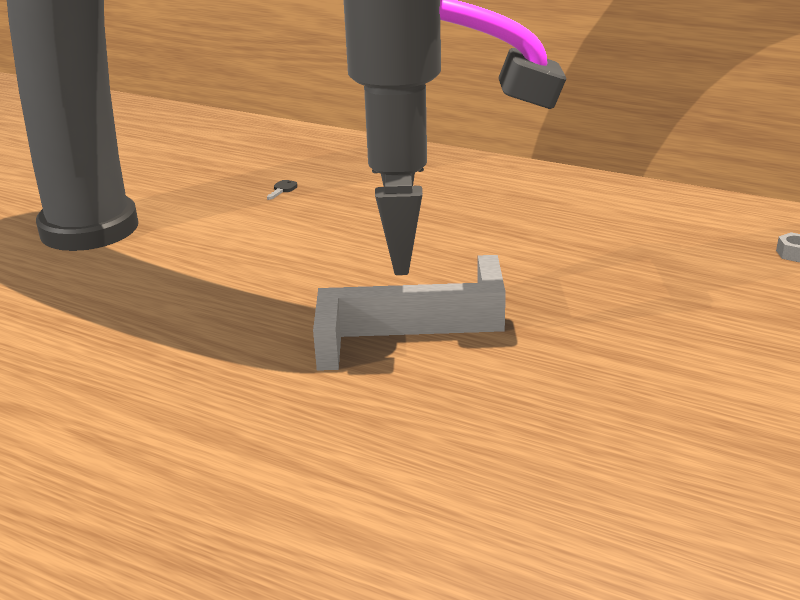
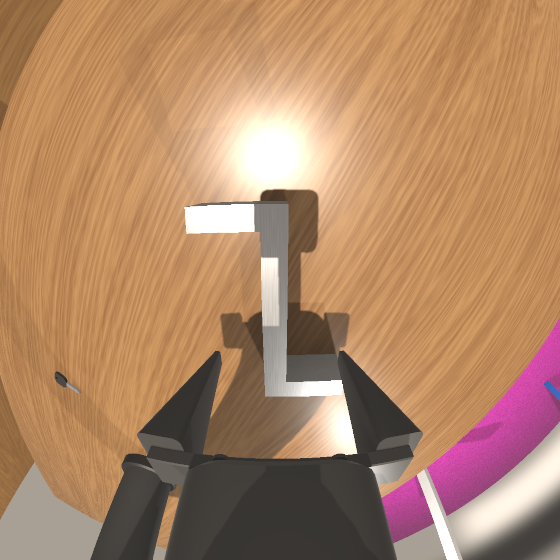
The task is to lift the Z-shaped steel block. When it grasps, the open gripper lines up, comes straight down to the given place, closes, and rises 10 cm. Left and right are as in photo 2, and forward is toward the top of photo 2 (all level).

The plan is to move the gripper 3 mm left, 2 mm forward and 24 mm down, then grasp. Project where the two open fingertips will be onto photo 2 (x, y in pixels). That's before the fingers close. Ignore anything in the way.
[223, 330] and [326, 330]

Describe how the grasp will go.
The fingers miss it, and close on air.

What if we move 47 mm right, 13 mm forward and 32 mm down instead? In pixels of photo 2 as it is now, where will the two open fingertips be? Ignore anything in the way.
[305, 309] and [398, 307]

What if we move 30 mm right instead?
[276, 358] and [388, 353]
